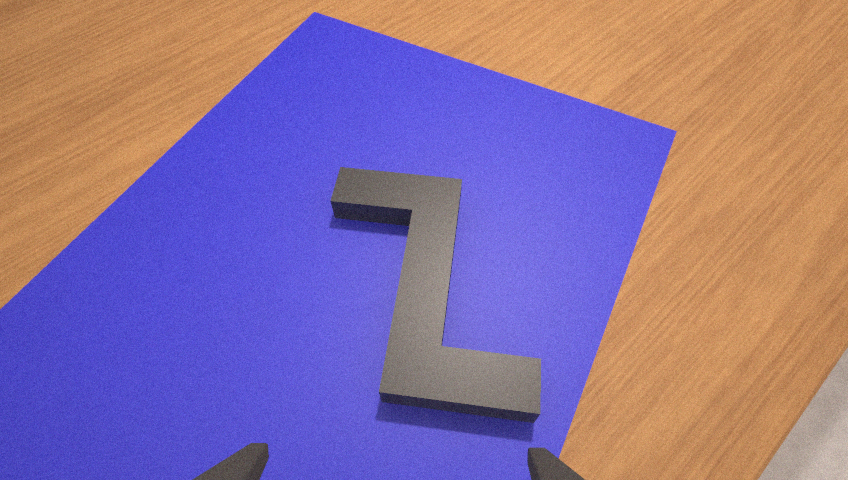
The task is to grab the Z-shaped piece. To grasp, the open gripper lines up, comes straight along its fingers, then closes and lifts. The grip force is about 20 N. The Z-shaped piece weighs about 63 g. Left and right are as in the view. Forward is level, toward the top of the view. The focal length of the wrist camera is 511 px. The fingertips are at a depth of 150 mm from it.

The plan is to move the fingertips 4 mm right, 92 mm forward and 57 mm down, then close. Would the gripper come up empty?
No
